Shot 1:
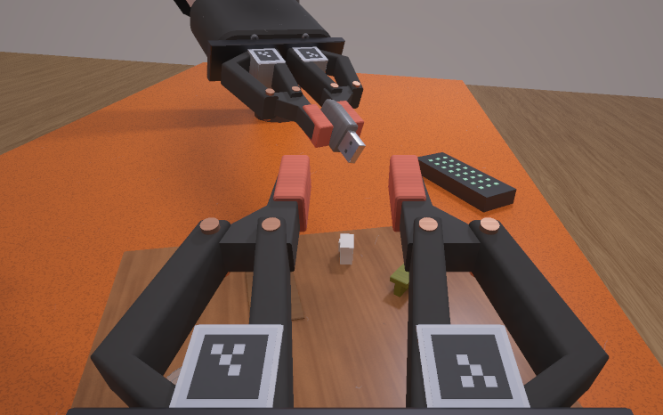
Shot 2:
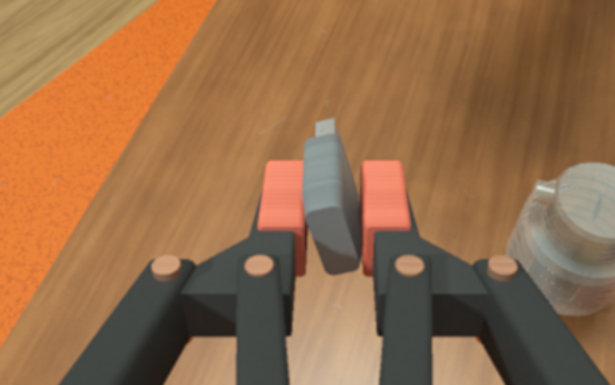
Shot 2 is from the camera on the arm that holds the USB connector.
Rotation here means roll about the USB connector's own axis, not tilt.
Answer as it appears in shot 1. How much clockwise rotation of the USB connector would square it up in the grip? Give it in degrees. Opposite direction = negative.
-15
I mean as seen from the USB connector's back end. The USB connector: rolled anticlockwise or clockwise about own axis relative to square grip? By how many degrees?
Anticlockwise, 15°
